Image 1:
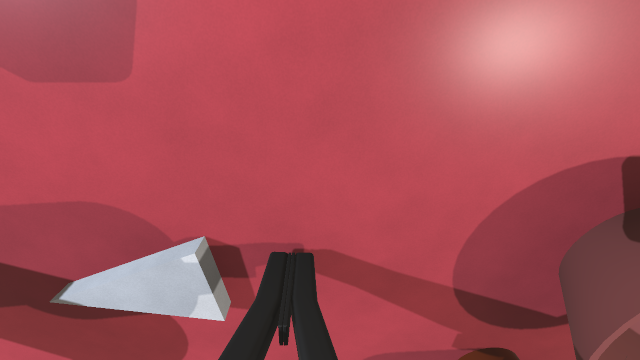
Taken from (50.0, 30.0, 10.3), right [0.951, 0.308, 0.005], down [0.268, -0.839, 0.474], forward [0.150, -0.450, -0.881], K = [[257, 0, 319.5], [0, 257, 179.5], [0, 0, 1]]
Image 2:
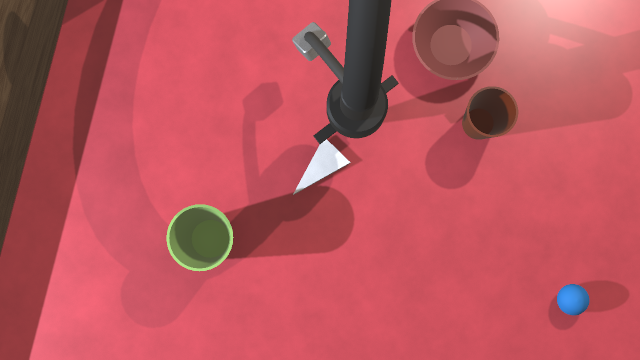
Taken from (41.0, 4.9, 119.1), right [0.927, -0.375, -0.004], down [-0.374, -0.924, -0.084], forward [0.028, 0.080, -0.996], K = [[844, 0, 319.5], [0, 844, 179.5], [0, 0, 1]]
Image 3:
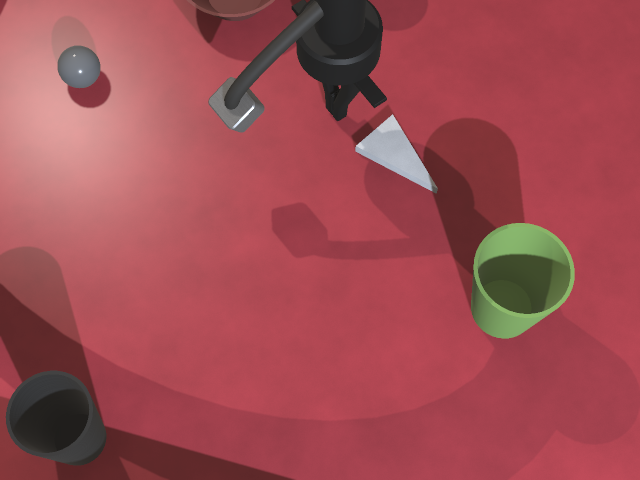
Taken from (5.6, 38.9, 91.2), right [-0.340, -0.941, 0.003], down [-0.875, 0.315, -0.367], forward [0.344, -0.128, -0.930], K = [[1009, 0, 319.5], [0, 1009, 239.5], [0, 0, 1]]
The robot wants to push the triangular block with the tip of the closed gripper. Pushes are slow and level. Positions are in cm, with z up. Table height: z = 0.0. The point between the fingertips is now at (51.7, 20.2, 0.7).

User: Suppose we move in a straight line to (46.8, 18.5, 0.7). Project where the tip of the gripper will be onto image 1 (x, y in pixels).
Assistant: (191, 262)

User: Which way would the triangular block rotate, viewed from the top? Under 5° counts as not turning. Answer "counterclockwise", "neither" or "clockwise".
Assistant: counterclockwise

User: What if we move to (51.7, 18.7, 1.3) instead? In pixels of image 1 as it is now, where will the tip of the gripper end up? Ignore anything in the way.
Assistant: (283, 289)

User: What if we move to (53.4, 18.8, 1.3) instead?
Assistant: (316, 294)
